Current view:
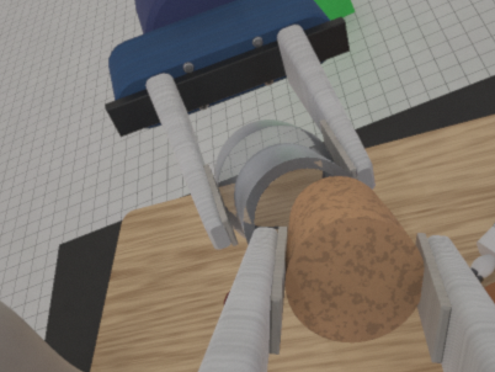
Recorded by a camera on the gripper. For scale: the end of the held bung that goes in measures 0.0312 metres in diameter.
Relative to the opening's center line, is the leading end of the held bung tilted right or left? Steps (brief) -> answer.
Leading end at [336, 221]
30 mm back along its center line: [350, 267]
If it were straight, that would be at [364, 248]
The difference has a component of 12.9 px left
At about 3.94 px/mm, that's 12.9 / 3.94 = 3.3 mm
Its tail end leans asin(3.3 / 30) = 6° that way, so its leading end points right
So: Right

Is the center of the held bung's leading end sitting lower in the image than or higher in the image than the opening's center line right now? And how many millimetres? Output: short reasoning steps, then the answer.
Leading end at [336, 221], opening at [306, 220]
Gap along the axis ≈ 7.3 mm
Pushed straight in, it lands at [331, 216]
Its miss has a component of 3.2 px up in the image
Scale that way ≈ 3.18 px/mm
Offset = 3.2 / 3.18 = 1.0 mm
So: Higher, 1.0 mm

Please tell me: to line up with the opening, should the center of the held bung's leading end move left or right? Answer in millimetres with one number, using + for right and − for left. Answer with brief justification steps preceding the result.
Leading end at [336, 221], opening at [306, 220]
Gap along the axis ≈ 7.3 mm
Pushed straight in, it lands at [331, 216]
Its miss has a component of 24.9 px right
Scale that way ≈ 3.2 px/mm
Offset = 24.9 / 3.2 = 7.8 mm
So: -7.8

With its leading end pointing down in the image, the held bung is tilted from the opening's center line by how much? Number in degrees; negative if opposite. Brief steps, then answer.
Leading end at [336, 221]
30 mm back along its center line: [350, 267]
If it were straight, that would be at [364, 248]
The difference has a component of 18.4 px down in the image
At about 3.9 px/mm, that's 18.4 / 3.9 = 4.7 mm
Its tail end leans asin(4.7 / 30) = 9° that way, so its leading end points up in the image
So: -9
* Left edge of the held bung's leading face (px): [289, 221]
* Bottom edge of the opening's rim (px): [305, 269]
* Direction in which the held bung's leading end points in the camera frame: [-0.03, -0.34, 0.94]
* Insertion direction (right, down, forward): [-0.14, -0.19, 0.97]
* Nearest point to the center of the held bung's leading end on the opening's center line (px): [310, 225]
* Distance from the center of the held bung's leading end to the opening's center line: 7.8 mm
